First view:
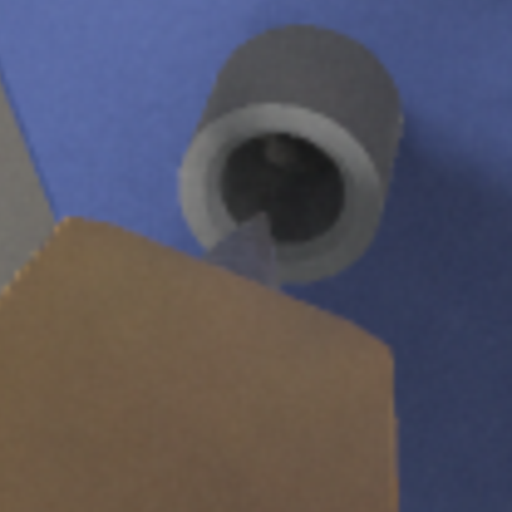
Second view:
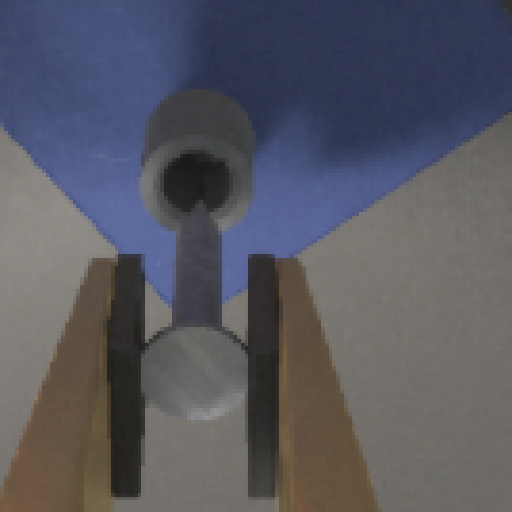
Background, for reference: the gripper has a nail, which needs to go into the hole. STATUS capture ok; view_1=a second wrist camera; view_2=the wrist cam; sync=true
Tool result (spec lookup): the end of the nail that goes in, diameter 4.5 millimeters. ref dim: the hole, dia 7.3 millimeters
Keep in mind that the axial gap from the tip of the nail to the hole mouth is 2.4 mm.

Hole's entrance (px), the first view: [280, 196]
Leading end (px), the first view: [262, 217]
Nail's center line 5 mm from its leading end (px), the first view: [244, 261]
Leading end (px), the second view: [200, 203]
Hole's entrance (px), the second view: [197, 186]
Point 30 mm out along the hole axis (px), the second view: [192, 355]
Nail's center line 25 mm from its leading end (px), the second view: [195, 351]
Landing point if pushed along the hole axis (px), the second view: [200, 191]
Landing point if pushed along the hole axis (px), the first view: [269, 196]
